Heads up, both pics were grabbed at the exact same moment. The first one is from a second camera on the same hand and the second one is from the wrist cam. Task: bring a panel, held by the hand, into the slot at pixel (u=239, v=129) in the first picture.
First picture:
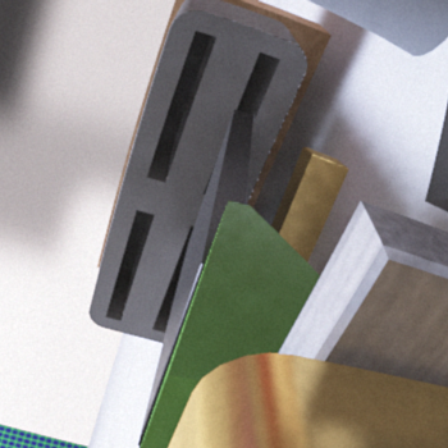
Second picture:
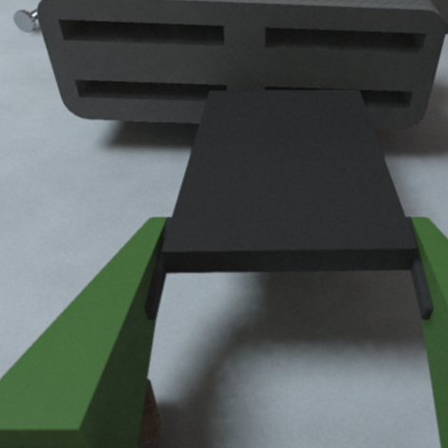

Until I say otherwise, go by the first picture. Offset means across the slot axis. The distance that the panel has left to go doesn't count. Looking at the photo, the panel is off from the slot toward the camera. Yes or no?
No
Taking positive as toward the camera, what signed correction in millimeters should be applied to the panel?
+19.0 mm
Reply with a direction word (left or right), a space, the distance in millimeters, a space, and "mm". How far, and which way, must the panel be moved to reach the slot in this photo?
right 7.7 mm
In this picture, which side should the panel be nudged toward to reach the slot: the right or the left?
It should be nudged toward the right.
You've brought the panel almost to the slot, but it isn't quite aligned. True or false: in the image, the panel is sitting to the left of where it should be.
True
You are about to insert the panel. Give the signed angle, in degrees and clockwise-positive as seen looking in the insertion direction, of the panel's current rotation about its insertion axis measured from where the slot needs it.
-2°
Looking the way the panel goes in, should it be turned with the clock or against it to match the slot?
With it
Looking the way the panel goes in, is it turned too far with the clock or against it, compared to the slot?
Against it
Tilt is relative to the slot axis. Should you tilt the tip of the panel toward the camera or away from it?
toward
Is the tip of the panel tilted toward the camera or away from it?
away
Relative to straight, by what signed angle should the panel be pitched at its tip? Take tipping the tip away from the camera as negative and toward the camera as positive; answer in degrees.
+2°
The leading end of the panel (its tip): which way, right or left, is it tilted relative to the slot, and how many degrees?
Right, 5°
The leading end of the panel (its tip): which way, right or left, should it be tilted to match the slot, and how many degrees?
Left, 5°
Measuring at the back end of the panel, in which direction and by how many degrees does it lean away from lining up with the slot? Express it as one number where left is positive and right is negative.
+5°
